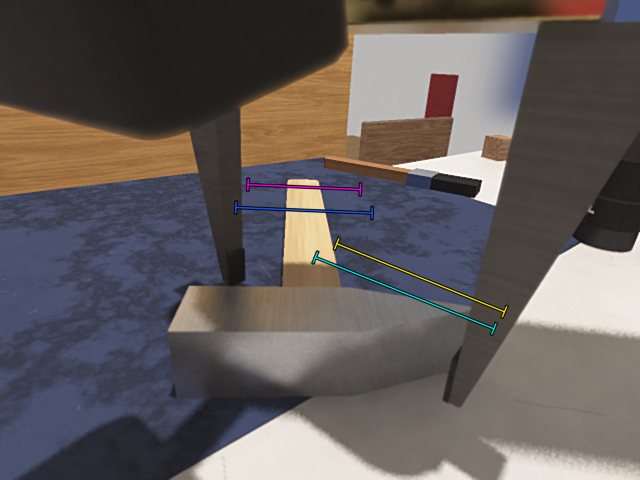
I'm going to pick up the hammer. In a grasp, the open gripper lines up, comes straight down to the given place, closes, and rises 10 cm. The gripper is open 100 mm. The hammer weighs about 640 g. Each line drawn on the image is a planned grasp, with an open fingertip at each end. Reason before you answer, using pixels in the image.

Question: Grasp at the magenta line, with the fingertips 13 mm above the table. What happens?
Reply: Open fingertips: [248, 184] and [360, 189]
Way in: clear.
Between the pads: nothing. They close 4 mm to the side of it.
Answer: The fingers miss it, and close on air.
